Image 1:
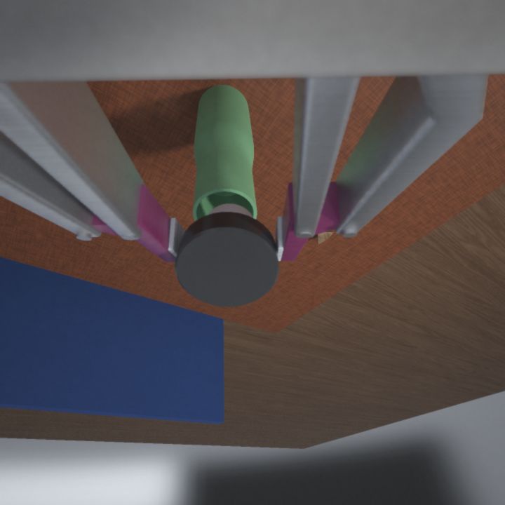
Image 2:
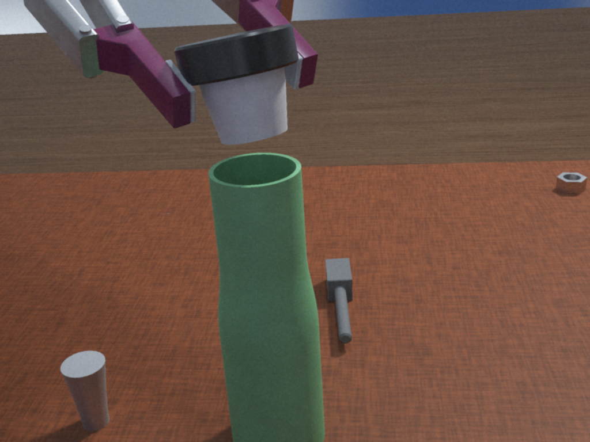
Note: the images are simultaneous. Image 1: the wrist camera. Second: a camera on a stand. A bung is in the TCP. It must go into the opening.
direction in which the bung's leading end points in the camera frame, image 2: [0.20, 0.94, 0.27]
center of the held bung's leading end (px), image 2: (254, 135)
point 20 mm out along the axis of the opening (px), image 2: (250, 119)
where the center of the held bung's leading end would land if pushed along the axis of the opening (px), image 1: (229, 210)
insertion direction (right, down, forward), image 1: [-0.08, -0.74, 0.66]

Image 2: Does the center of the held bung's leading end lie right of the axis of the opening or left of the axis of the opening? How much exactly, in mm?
1.0 mm right
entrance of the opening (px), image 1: (225, 214)
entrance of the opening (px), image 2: (254, 169)

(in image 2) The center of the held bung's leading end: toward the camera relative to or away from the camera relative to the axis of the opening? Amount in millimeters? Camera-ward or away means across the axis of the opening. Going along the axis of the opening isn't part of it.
3.9 mm away

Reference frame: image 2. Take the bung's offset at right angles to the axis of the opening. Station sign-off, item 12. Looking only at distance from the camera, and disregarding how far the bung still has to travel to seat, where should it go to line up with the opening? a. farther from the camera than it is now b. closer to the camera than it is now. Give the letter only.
b
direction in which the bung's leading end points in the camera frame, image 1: [-0.04, -0.60, 0.80]
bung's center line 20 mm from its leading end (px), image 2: (243, 84)

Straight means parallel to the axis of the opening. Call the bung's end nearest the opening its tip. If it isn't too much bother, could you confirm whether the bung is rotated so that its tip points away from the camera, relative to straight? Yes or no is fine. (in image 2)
No

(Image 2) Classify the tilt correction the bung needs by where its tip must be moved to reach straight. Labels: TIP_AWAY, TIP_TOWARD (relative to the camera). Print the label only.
TIP_AWAY
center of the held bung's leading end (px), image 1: (230, 225)
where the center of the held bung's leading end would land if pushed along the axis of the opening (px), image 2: (257, 165)
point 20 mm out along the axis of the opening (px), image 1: (225, 240)
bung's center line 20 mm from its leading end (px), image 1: (228, 247)
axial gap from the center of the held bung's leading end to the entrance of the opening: 12.2 mm

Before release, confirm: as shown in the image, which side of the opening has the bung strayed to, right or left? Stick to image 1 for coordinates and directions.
Right

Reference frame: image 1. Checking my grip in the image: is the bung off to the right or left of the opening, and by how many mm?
Right, 2.5 mm

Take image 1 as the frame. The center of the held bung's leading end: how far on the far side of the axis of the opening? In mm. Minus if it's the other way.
-3.2
